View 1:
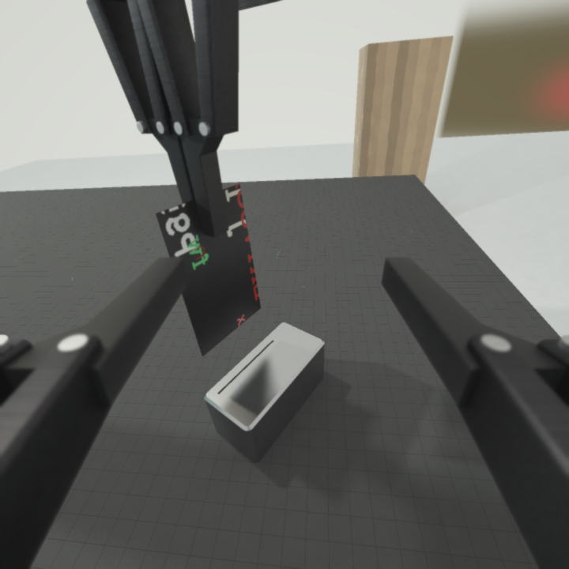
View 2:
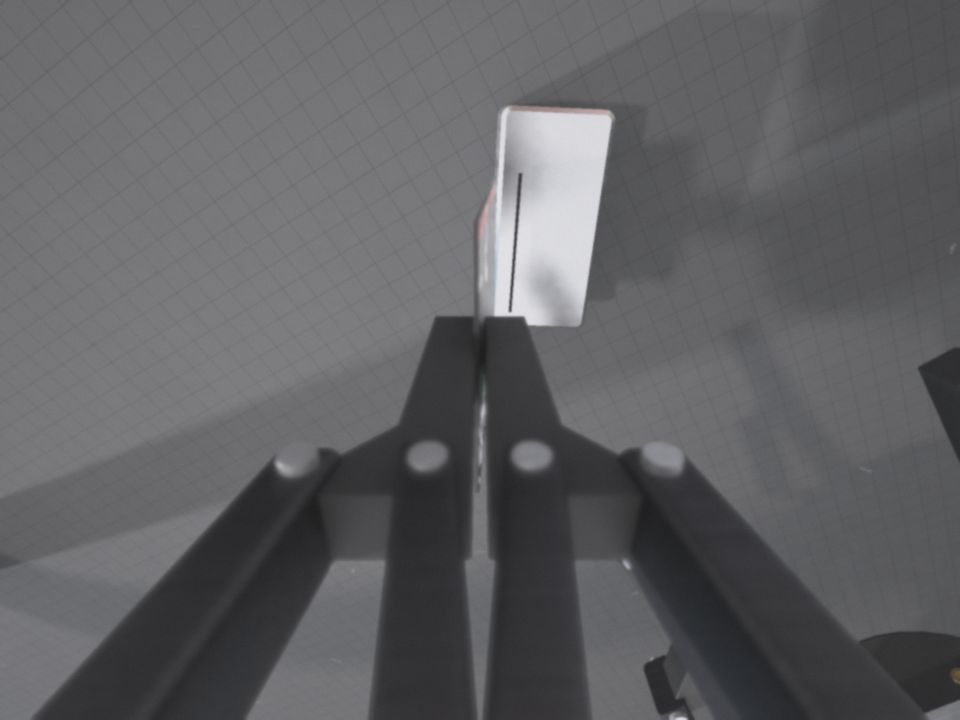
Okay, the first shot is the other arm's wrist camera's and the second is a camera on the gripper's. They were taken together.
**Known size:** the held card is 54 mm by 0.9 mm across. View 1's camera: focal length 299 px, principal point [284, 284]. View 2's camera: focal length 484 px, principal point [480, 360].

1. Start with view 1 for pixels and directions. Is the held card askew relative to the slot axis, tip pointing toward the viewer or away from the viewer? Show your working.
Tip at [234, 330]
50 mm back along its center line: [217, 260]
If it were straight, that would be at [219, 263]
The difference has a component of 3.3 px away from the viewer
At about 0.88 px/mm, that's 3.3 / 0.88 = 3.8 mm
Its tail end leans asin(3.8 / 50) = 4° that way, so its tip points toward the viewer
=> Toward
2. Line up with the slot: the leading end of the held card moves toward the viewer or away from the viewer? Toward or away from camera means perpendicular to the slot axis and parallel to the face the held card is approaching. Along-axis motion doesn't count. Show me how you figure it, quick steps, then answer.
View 1: tip at [234, 330], slot at [248, 364]
View 2: tip at [494, 260], slot at [514, 247]
Let g be the gap along the axis, d the offset away from view 1's camera, and s the offset to the right in view 1
s ≈ -3.9 mm
In view 1 it looks 23.4 mm out along the axis: 0.66 g + 0.75 d + 0.01 s = 23.4
In view 2 it looks 2.4 mm out along the axis: 0.26 g - 0.79 d - 0.55 s = 2.4
Solving: g = 26.1 mm, d = 8.3 mm
=> Toward
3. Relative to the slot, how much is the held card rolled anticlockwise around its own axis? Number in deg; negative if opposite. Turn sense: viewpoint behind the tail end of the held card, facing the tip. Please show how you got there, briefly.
Across its tip, its midline runs from [204, 354] to [259, 309]
Matched to the slot, that would run from [203, 354] to [260, 309]
So it's rolled about 2° anticlockwise
=> 2
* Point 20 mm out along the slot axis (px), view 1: [243, 344]
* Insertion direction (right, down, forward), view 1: [0.07, 0.82, 0.57]
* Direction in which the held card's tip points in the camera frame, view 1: [0.10, 0.85, 0.51]
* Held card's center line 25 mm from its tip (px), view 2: [491, 281]
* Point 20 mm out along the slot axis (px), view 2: [518, 261]
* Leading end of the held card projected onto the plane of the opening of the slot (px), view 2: [492, 241]
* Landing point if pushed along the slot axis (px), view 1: [240, 357]
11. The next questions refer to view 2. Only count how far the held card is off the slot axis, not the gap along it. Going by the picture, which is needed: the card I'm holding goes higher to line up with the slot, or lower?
lower
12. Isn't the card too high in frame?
Yes
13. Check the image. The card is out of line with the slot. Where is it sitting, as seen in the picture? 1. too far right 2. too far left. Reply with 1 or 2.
2
